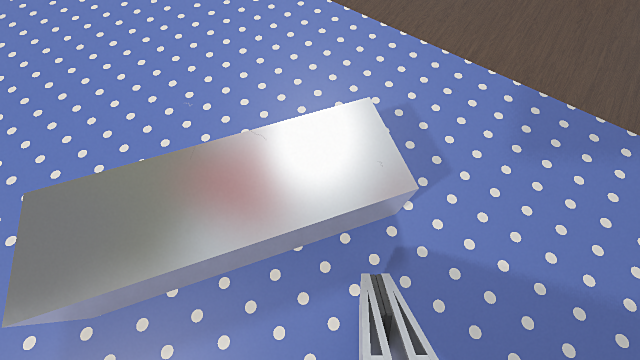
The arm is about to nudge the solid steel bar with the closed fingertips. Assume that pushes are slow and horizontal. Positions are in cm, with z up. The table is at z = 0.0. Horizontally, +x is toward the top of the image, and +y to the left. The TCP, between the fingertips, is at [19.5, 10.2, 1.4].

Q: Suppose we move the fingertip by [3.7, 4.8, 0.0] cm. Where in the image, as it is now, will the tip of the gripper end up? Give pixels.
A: [250, 194]

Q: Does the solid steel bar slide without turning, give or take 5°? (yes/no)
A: no
